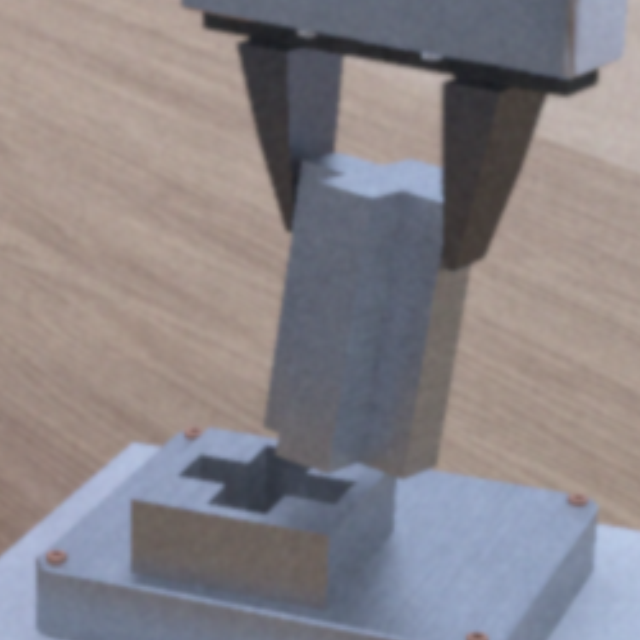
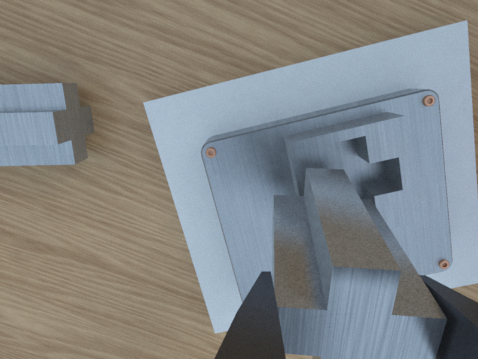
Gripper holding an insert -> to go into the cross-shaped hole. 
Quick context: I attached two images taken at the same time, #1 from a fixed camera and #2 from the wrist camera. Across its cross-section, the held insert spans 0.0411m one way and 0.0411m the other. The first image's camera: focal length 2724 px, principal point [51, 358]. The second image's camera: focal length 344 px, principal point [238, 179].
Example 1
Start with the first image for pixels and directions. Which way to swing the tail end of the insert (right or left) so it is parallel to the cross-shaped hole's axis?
left
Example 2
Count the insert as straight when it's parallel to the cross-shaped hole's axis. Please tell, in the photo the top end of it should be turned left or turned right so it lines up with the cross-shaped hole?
left
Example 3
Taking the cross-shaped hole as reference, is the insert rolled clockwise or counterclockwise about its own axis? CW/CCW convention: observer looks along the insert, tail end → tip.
clockwise
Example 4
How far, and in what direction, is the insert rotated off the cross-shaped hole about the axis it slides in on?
15 degrees clockwise
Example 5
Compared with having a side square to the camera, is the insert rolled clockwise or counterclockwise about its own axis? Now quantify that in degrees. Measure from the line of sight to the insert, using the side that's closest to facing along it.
clockwise, 31 deg
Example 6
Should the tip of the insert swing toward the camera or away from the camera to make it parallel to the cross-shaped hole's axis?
away
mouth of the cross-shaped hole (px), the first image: [266, 478]
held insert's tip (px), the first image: [348, 446]
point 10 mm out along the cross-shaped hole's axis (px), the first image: [267, 441]
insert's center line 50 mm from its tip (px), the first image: [380, 251]
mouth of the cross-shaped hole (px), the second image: [354, 184]
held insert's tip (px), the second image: [320, 213]
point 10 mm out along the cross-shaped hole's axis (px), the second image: [361, 190]
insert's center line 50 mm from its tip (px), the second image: [341, 288]
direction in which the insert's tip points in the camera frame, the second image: [0.09, -0.36, 0.93]
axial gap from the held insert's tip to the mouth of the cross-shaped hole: 9.5 mm
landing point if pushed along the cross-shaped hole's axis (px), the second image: [315, 205]
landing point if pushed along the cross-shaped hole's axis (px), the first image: [347, 482]
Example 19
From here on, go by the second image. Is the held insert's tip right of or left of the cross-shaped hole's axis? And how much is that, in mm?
left, 16.9 mm
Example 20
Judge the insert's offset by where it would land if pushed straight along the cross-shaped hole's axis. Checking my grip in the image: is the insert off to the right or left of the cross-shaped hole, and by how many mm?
Left, 16.9 mm
